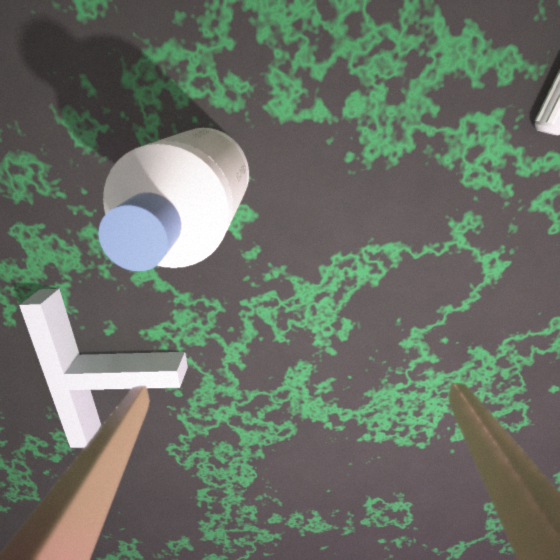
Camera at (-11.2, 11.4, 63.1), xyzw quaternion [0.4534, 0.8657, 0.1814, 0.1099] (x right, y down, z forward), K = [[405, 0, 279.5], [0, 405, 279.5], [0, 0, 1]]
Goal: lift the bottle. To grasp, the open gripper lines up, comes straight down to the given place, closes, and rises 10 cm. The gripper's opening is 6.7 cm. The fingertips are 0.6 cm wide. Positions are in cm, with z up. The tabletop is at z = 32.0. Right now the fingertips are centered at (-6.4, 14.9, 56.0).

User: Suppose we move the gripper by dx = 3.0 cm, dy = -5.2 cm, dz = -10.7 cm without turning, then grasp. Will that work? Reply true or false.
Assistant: true

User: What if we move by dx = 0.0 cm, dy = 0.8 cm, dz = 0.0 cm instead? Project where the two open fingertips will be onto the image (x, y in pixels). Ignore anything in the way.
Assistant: (178, 409) and (475, 407)

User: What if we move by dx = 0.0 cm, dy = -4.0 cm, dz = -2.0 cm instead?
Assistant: (31, 265) and (299, 259)

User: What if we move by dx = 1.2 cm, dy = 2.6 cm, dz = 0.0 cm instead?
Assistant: (220, 472) and (494, 472)

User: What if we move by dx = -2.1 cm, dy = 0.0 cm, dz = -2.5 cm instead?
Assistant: (214, 278) and (473, 273)
